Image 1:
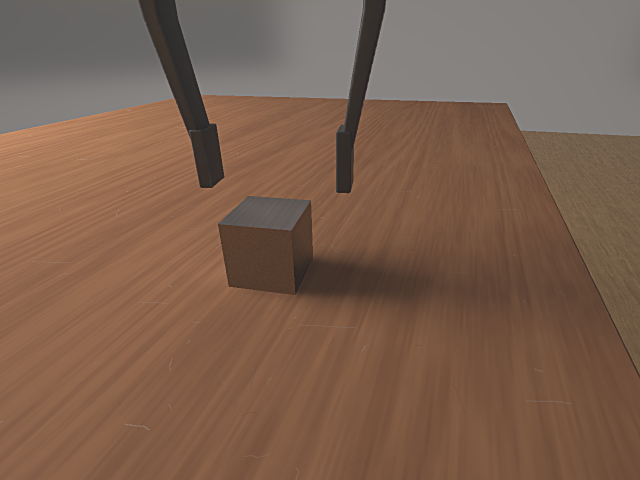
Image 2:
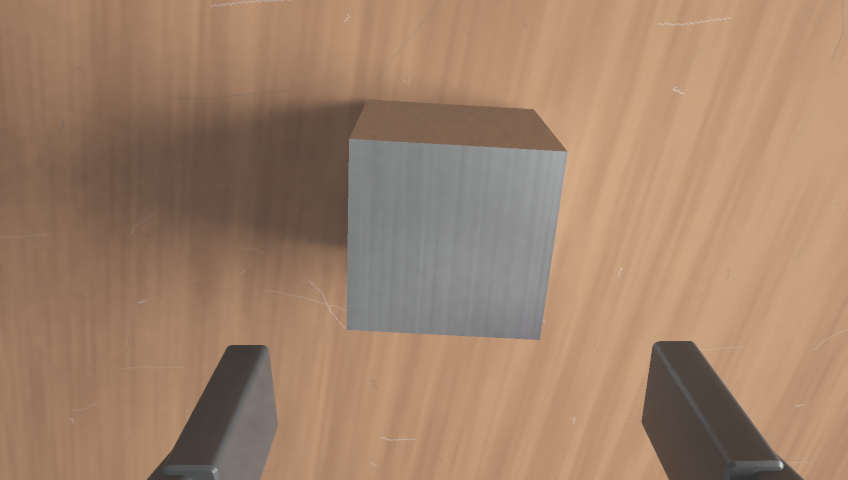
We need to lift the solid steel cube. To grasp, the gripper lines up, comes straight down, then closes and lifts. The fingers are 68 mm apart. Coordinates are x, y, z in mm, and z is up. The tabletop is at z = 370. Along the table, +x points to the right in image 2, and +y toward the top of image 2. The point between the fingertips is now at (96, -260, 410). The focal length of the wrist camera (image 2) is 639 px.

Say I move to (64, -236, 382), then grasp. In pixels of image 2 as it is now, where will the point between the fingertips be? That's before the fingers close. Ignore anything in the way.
(303, 208)

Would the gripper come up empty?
Yes.
